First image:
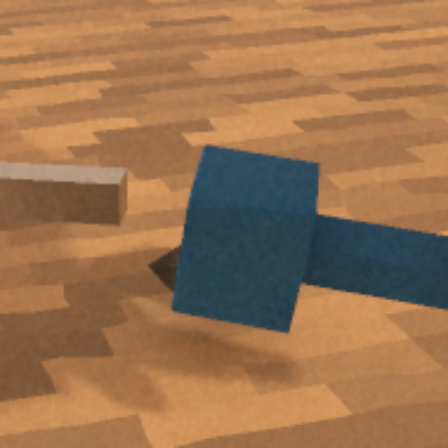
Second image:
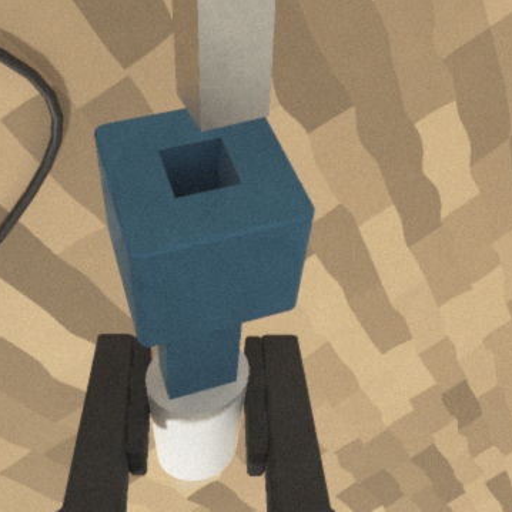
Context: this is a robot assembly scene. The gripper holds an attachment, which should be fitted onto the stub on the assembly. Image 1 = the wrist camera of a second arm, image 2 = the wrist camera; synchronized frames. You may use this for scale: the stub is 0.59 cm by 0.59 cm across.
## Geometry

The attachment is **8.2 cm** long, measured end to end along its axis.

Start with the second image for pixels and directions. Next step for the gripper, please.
Swing the attachment's tail end 7° nearer to the camera, pivoting on its leading end. Turn it 4° clockwise, as seen from its tail end. Move the attachment 2.1 mm to the right and 2.8 mm nearer to the camera. Then slide it straight on.
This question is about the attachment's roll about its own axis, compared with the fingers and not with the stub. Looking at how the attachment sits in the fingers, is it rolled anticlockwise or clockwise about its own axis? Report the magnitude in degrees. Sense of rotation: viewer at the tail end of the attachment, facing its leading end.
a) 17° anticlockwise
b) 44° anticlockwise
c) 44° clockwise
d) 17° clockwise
d
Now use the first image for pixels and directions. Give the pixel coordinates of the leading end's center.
[187, 226]
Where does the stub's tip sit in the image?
[123, 196]
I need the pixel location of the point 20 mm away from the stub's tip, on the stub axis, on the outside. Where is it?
[275, 205]
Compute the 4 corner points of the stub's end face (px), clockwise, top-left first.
[127, 168], [127, 208], [119, 225], [118, 184]
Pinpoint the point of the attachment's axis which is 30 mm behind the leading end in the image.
[419, 267]
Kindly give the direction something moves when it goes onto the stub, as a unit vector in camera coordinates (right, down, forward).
[-0.97, -0.08, 0.25]
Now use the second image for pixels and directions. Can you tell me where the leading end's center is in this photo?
[198, 166]
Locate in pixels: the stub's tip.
[221, 104]
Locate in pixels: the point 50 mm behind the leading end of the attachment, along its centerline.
[197, 400]
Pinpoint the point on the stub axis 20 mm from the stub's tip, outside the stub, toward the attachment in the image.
[221, 269]
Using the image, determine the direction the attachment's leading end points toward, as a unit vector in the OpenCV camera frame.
[0.01, -0.68, -0.74]
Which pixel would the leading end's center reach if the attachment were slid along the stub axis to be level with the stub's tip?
[196, 86]
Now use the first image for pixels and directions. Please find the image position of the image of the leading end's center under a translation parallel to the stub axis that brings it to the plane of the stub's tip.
[122, 222]
